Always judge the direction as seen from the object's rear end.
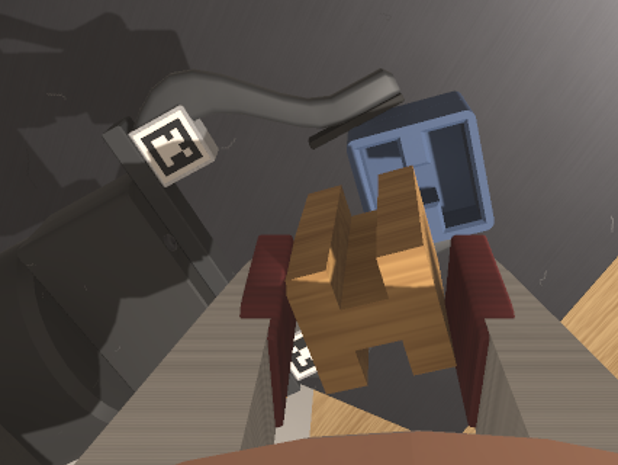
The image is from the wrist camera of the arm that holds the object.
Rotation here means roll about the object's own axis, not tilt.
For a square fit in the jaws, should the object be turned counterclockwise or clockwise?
clockwise
